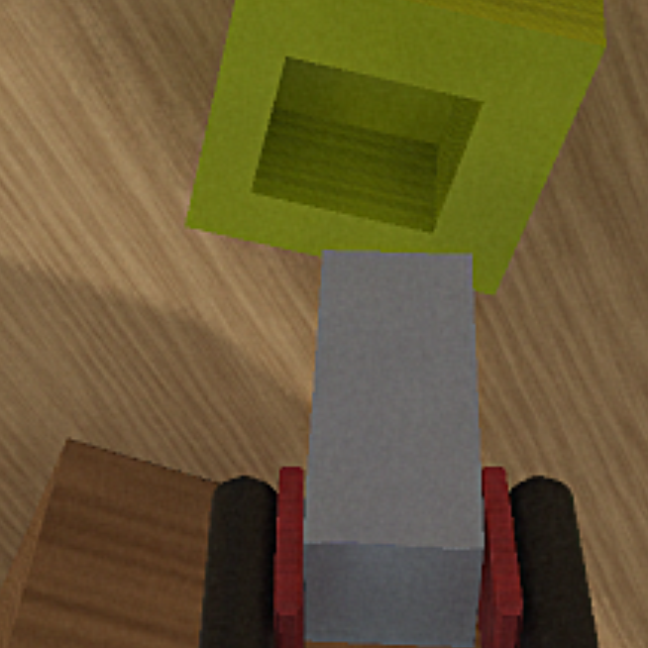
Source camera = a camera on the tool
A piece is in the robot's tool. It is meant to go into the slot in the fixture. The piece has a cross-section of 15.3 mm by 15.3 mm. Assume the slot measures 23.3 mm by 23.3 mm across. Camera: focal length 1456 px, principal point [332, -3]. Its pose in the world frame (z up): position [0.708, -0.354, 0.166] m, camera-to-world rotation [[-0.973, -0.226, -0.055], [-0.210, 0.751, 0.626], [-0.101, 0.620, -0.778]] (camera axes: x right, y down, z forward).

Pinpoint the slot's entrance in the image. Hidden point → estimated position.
[362, 149]
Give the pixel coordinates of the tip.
[395, 303]
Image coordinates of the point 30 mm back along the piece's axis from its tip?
[391, 557]
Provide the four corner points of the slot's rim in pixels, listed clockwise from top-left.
[286, 56], [483, 101], [432, 233], [250, 192]
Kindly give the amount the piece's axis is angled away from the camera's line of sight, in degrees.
48°
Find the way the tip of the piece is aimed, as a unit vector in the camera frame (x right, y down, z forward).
[0.05, -0.59, 0.81]
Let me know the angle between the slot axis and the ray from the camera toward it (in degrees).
45°
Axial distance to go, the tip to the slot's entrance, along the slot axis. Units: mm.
23 mm
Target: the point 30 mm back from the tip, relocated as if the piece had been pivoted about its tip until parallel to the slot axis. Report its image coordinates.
[373, 564]
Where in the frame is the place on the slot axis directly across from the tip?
[344, 302]
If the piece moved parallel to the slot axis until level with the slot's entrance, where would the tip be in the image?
[408, 148]
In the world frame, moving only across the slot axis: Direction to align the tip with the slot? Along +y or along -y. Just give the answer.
+y
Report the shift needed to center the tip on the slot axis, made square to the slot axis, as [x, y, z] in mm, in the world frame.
[5.2, 1.8, 0.0]
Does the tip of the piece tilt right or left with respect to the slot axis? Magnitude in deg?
Left, 3°
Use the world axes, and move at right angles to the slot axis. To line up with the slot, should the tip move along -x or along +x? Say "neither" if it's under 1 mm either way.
+x
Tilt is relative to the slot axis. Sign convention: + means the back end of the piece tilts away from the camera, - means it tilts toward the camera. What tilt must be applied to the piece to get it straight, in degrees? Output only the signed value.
+3
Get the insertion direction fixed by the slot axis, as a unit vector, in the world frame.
[0.00, 0.00, -1.00]
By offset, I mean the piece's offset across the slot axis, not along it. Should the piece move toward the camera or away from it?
away
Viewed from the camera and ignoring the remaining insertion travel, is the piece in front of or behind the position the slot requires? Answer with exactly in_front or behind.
in_front
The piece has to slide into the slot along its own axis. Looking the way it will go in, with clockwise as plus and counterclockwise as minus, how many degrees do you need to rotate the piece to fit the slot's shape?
+12°
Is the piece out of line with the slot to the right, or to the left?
right
